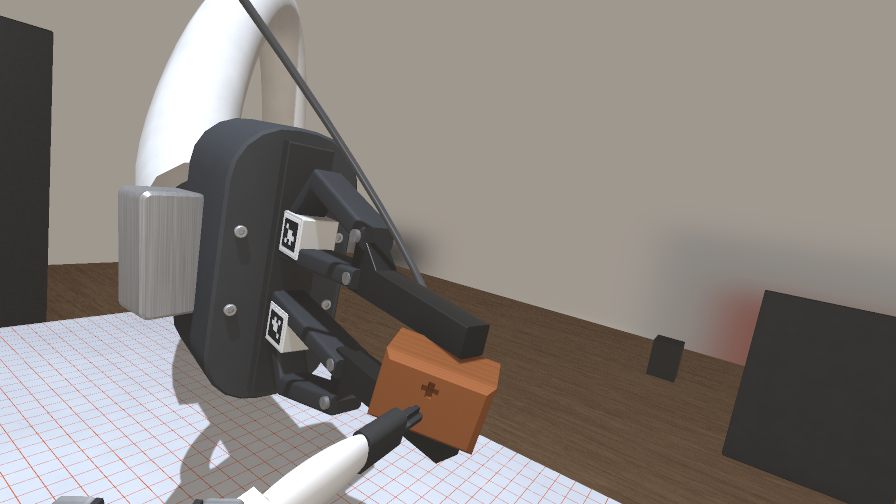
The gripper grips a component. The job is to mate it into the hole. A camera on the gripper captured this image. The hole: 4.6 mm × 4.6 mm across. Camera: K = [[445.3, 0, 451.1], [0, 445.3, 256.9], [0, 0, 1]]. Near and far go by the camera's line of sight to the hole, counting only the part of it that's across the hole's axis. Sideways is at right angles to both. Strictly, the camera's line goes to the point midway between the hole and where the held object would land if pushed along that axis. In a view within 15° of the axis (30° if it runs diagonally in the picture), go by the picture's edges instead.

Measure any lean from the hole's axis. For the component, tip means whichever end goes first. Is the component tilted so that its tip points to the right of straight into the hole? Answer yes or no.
yes
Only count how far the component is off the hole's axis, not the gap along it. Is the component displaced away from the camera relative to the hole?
No
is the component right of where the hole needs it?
no
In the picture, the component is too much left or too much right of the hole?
Too much left
